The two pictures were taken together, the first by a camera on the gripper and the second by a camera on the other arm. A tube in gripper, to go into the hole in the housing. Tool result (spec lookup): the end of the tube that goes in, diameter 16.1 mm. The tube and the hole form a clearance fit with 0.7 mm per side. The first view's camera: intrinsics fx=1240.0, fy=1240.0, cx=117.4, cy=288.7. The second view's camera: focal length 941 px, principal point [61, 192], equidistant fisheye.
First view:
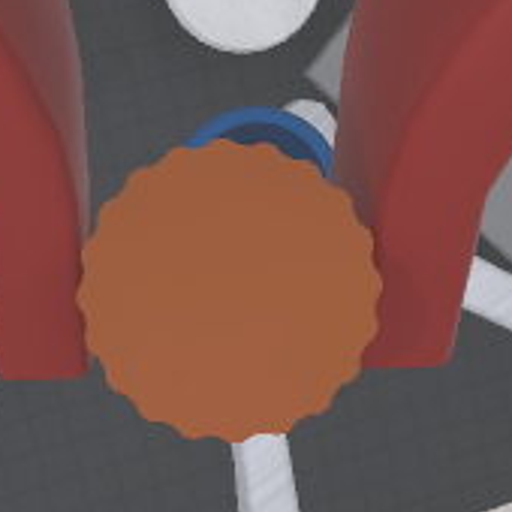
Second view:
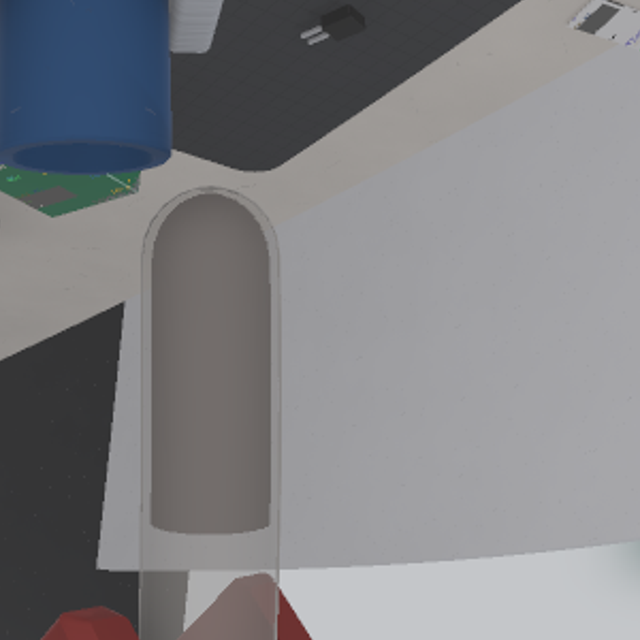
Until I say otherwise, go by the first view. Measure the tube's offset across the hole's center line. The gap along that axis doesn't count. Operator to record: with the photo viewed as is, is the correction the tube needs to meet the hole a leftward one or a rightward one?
Rightward
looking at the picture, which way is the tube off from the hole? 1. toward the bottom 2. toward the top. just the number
1
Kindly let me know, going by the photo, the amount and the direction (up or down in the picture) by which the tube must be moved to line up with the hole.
Up, 13 mm
